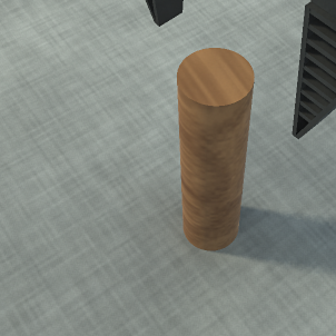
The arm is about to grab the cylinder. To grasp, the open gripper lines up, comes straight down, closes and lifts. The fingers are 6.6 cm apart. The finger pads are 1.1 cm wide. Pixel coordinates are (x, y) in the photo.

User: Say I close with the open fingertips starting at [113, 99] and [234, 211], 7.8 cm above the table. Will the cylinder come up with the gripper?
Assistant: No.
